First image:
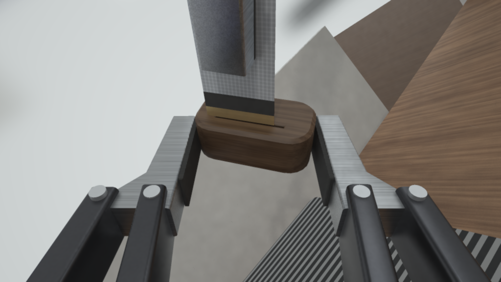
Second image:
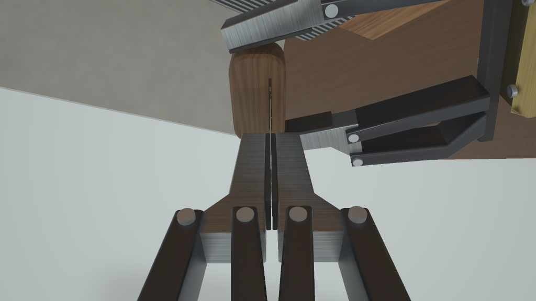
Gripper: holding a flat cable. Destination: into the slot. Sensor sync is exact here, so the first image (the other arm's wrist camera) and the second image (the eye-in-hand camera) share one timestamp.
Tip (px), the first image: (239, 119)
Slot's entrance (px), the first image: (248, 121)
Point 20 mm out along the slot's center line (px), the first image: (246, 70)
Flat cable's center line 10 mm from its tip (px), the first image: (237, 96)
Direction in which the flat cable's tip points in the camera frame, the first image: [0.04, 0.72, 0.69]
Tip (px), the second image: (270, 112)
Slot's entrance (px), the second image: (270, 105)
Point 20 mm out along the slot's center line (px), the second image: (270, 132)
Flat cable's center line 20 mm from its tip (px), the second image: (270, 140)
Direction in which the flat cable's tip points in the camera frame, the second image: [0.00, -0.63, 0.78]
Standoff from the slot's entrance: 0 mm
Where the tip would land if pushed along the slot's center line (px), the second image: (270, 112)
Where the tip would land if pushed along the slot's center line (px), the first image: (239, 120)
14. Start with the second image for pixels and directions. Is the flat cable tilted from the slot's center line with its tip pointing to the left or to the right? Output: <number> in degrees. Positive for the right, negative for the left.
0
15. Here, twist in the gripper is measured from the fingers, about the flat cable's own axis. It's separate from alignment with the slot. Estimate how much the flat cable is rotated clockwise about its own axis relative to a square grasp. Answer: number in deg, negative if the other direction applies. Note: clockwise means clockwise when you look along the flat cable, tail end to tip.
0
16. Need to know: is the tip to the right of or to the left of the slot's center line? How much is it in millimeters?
0 mm
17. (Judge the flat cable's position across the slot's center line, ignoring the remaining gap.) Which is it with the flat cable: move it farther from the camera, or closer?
Move it closer to the camera, 3 mm.
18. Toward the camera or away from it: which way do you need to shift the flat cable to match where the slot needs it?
Toward
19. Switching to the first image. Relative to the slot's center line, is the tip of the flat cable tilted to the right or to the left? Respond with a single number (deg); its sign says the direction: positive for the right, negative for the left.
0
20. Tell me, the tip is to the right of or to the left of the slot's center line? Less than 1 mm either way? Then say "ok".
Left
